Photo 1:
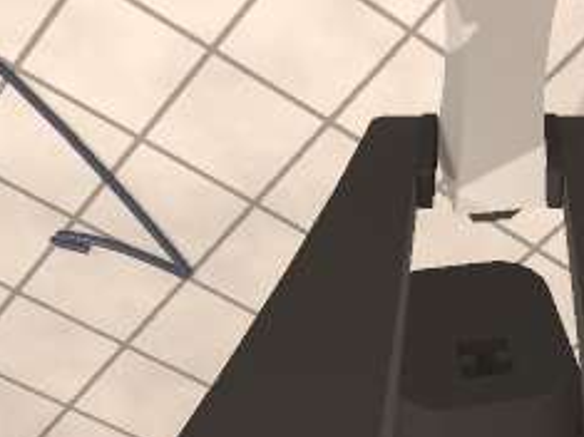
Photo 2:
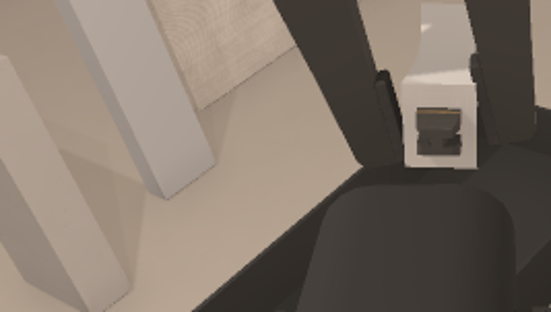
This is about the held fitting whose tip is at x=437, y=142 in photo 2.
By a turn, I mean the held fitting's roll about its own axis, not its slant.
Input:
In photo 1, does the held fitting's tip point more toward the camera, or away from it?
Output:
Away
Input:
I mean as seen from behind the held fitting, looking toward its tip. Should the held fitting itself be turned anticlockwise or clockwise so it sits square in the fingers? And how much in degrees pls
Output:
12° clockwise
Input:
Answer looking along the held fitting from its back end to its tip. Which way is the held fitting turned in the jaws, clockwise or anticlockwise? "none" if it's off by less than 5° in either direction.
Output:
Anticlockwise
